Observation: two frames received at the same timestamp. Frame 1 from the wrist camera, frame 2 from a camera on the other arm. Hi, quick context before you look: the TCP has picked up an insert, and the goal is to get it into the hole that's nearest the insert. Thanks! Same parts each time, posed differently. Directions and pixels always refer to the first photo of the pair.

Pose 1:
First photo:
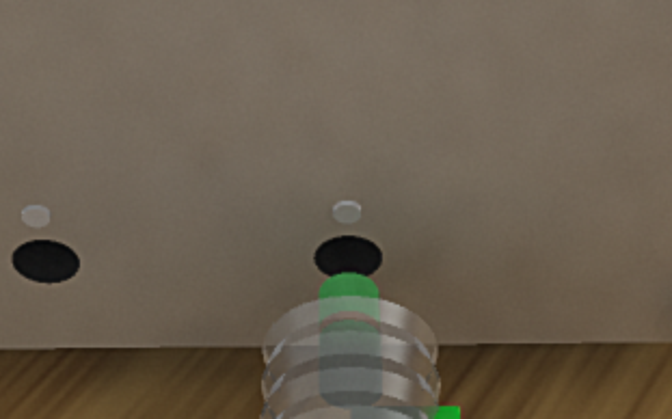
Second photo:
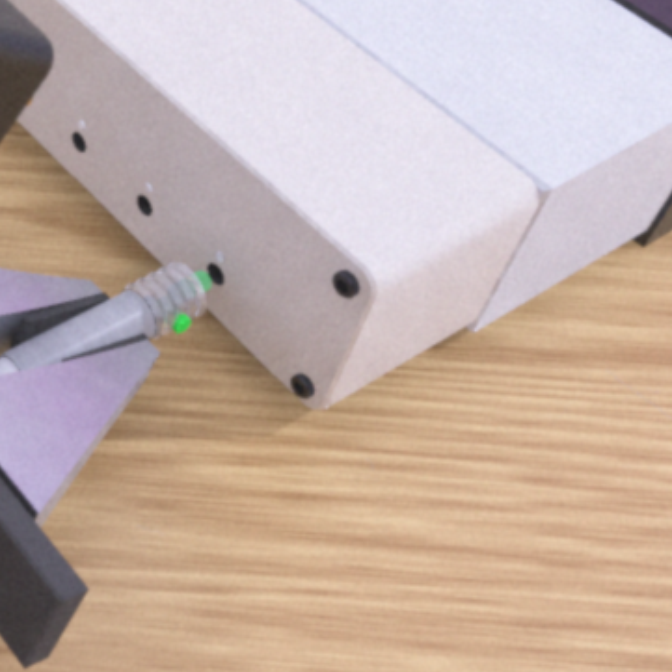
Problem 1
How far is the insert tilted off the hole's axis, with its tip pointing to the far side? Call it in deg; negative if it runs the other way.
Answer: 0
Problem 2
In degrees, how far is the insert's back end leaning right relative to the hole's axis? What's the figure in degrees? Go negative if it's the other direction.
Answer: 0
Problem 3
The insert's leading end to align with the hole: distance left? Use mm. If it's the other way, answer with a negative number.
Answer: 0
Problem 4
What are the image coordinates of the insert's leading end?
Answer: (348, 291)
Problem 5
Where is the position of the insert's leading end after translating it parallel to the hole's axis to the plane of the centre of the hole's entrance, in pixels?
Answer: (347, 257)
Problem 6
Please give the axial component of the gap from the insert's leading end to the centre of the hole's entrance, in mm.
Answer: 3 mm

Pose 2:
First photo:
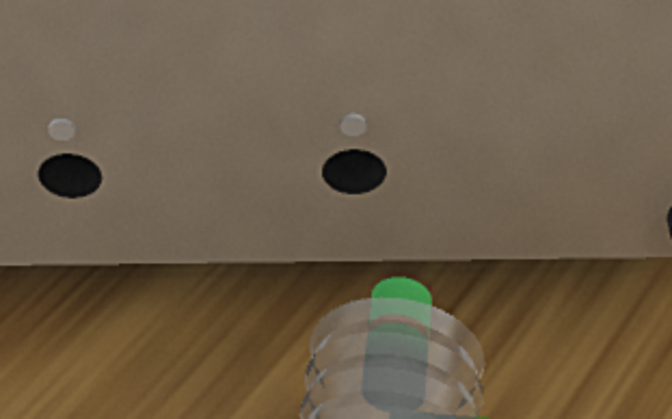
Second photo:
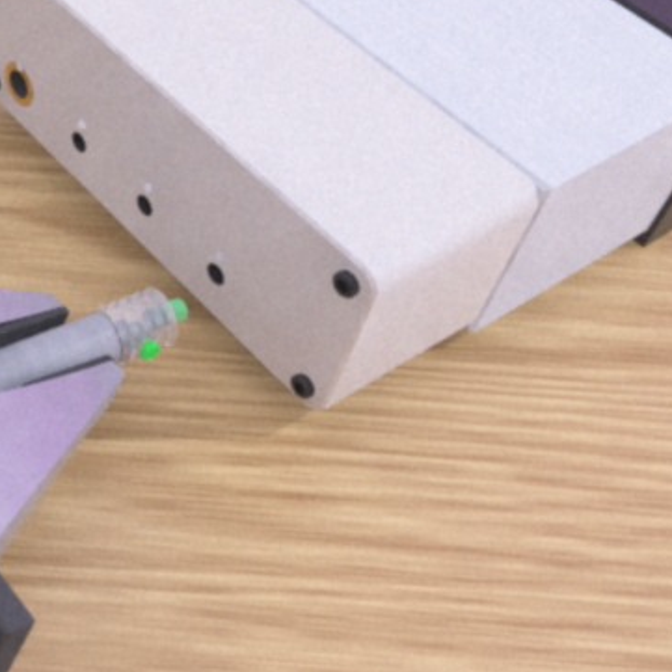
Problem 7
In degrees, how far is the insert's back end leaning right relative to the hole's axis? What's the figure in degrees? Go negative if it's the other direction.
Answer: -7
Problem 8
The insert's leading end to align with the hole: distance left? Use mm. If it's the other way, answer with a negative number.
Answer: 3
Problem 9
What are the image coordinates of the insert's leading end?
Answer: (401, 296)
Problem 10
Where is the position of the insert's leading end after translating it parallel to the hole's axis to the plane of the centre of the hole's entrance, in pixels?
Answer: (394, 172)
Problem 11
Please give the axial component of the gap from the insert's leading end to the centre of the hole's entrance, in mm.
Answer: 12 mm

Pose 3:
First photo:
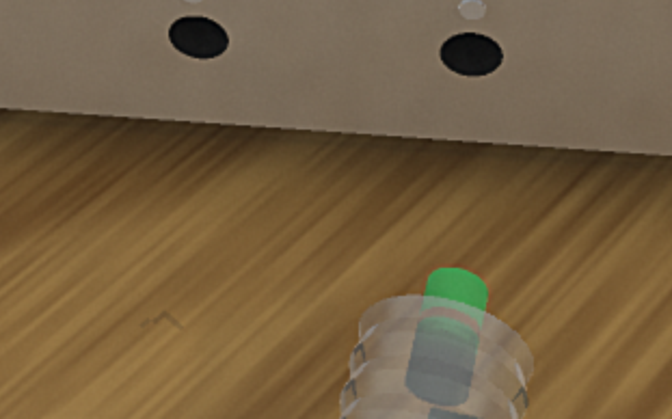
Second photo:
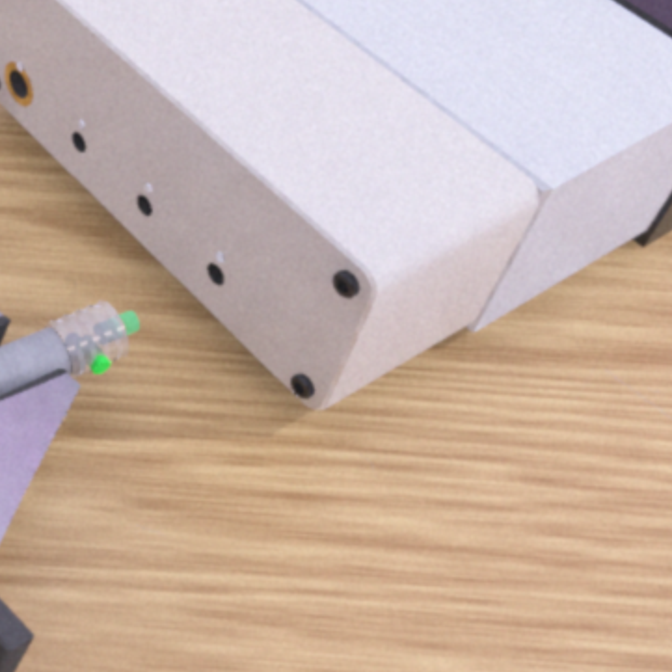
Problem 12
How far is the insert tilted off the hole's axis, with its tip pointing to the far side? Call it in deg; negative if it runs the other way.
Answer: -4
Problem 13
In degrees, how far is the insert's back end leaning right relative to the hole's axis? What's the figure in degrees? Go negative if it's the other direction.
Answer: -8
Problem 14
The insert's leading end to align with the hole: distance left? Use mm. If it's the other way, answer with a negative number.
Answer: 0
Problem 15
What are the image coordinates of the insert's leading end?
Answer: (458, 284)
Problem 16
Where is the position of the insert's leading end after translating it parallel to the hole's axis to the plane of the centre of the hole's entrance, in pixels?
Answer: (470, 66)
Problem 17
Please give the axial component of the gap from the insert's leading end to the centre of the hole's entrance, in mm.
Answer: 21 mm

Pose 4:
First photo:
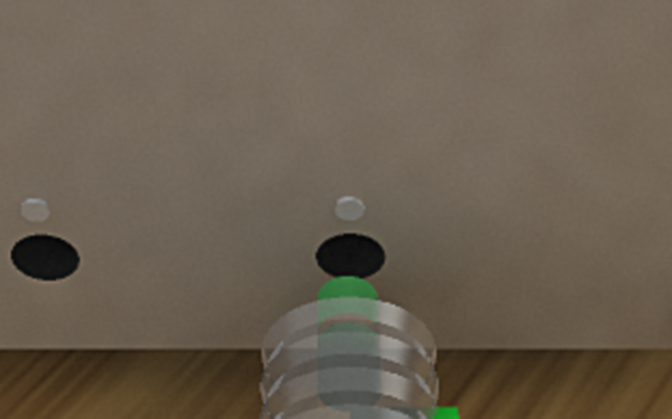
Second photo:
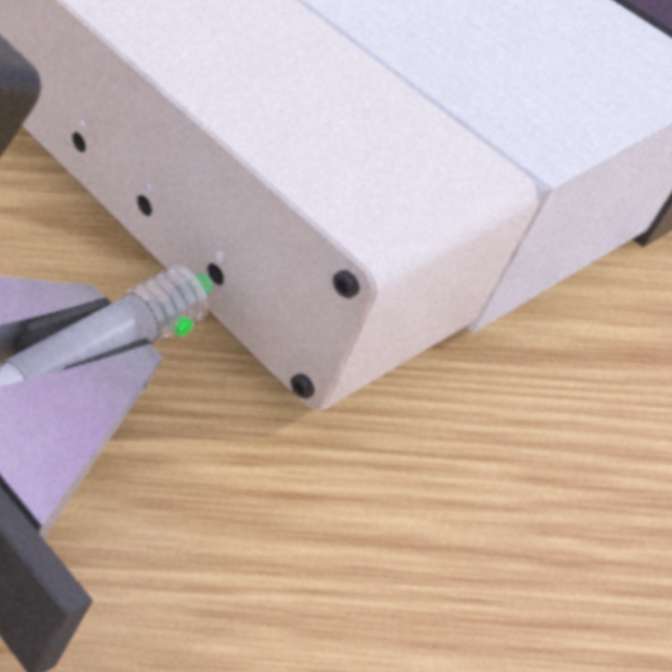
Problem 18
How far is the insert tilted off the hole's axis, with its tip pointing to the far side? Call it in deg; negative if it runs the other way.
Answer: 0
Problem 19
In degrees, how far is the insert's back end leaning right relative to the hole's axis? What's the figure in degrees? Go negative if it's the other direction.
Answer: 1
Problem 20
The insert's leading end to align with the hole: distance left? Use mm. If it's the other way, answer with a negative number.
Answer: 0
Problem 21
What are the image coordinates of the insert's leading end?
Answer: (347, 295)
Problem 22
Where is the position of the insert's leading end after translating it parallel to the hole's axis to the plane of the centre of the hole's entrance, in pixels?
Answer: (347, 272)
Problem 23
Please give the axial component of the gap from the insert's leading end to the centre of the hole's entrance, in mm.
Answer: 2 mm
